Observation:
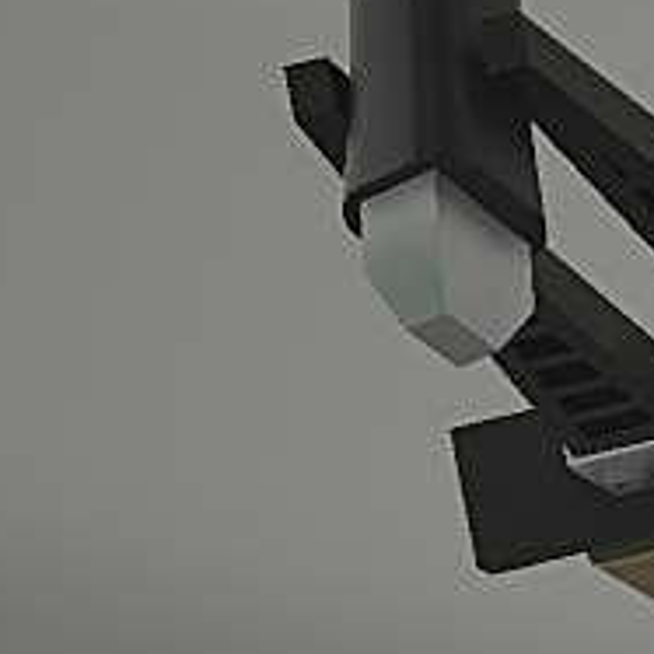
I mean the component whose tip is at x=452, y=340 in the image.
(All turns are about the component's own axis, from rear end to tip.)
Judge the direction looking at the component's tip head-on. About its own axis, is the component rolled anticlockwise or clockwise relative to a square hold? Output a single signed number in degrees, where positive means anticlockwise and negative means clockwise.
13

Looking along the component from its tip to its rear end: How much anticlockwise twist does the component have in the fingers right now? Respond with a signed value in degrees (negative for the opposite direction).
13

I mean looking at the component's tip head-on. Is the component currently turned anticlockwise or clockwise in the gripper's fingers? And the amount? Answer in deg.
anticlockwise, 13 deg

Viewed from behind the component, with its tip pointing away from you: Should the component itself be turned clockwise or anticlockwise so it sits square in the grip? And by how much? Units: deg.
anticlockwise, 13 deg
